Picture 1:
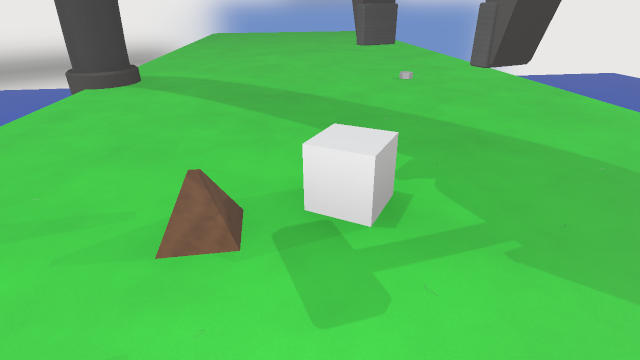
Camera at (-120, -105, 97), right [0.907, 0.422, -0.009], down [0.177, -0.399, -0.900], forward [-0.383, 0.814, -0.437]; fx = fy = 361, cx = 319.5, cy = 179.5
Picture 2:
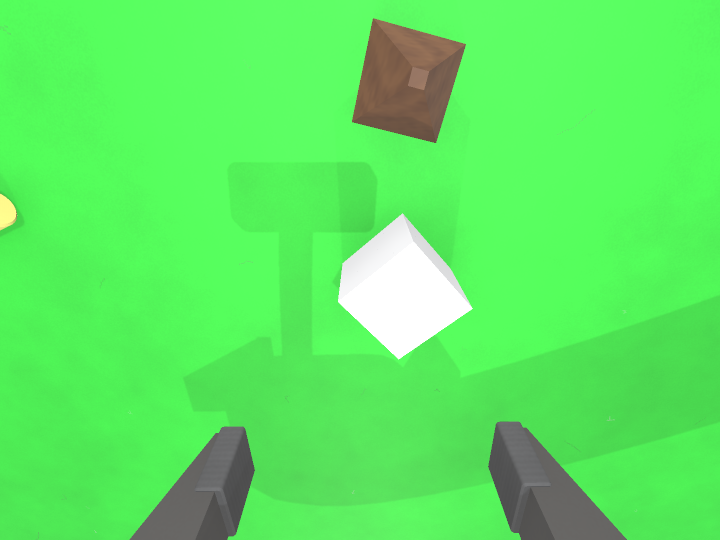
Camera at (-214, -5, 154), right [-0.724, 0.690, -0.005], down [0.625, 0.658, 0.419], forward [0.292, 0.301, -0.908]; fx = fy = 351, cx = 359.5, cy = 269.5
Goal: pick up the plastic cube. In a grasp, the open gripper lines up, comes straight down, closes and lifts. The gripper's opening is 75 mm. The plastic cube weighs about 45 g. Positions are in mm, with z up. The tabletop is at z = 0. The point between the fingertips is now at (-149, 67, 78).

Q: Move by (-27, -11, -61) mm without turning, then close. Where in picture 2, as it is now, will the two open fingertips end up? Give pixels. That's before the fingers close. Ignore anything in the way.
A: (309, 285) and (481, 280)

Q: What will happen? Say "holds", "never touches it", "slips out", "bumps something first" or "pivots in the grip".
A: holds

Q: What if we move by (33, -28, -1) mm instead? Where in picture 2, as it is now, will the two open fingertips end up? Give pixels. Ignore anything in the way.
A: (118, 449) and (353, 446)

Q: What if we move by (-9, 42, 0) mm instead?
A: (363, 498) and (585, 495)

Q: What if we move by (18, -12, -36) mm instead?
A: (225, 376) and (408, 372)

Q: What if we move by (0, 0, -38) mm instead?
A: (276, 368) and (460, 364)

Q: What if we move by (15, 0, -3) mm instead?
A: (225, 462) and (451, 459)

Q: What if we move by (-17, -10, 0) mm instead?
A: (260, 404) and (520, 399)

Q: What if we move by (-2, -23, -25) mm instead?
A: (223, 353) and (434, 348)
